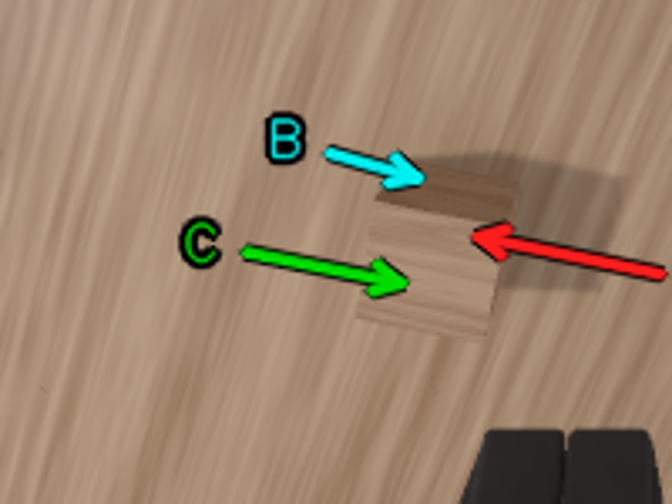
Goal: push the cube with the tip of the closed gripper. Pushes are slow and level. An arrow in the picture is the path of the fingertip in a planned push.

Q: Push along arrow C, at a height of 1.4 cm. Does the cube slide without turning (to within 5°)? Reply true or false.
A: false
